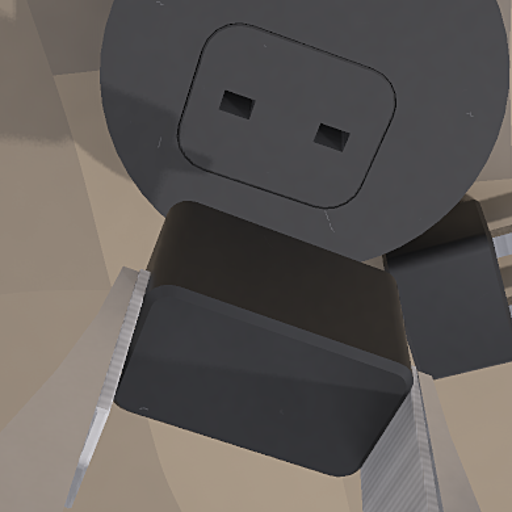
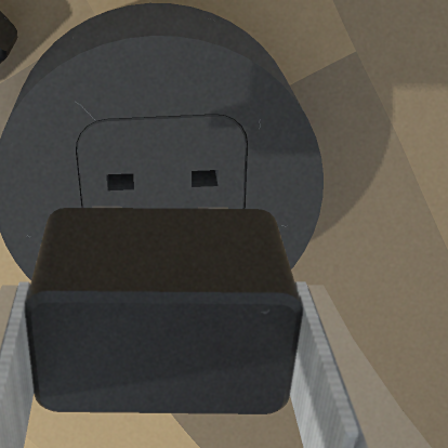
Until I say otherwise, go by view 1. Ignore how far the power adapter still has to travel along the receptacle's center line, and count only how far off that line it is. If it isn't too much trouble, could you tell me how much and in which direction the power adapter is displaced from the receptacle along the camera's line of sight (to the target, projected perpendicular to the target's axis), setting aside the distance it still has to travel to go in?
9.6 mm away from the camera
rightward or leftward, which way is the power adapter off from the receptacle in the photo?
leftward
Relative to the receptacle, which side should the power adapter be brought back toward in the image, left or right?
Right
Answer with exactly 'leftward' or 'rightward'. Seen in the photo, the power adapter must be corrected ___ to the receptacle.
rightward
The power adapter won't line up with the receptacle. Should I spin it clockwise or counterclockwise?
Spin it 3° counterclockwise.
